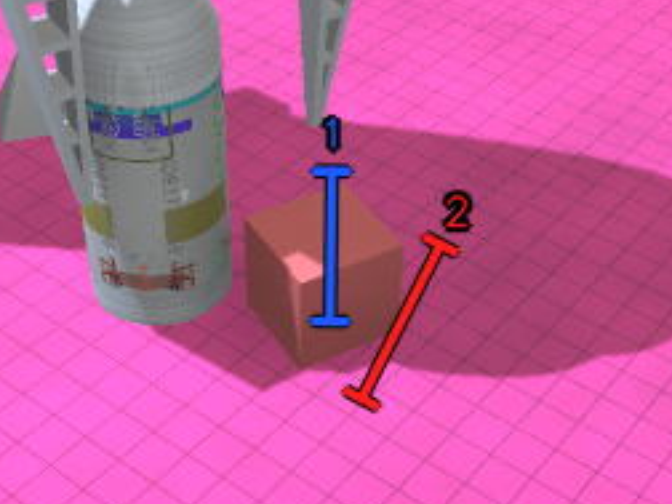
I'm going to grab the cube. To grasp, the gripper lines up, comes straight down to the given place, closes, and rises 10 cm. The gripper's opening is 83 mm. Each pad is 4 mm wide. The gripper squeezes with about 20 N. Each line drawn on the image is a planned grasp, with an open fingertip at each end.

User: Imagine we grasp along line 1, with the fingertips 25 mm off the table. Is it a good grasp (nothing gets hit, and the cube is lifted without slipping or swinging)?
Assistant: Yes
